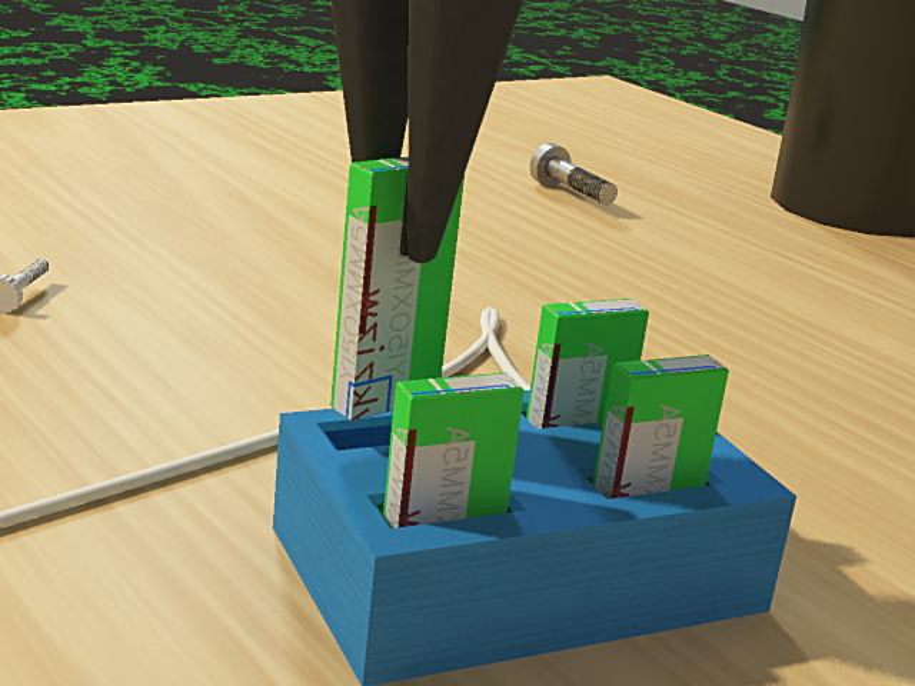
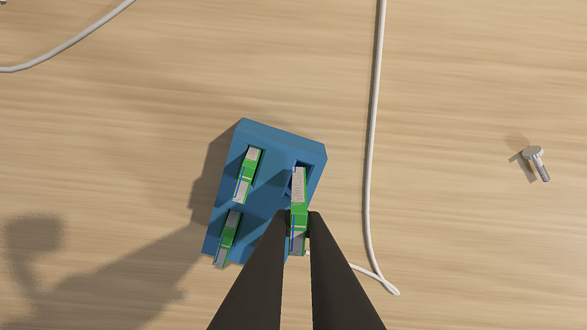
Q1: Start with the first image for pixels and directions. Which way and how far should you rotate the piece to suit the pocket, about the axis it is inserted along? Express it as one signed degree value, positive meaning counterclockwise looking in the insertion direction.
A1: -15°
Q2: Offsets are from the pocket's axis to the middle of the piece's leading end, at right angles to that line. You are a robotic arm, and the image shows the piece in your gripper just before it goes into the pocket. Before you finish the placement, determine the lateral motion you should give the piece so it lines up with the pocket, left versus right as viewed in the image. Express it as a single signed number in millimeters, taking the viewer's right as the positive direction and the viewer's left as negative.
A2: +1.4 mm
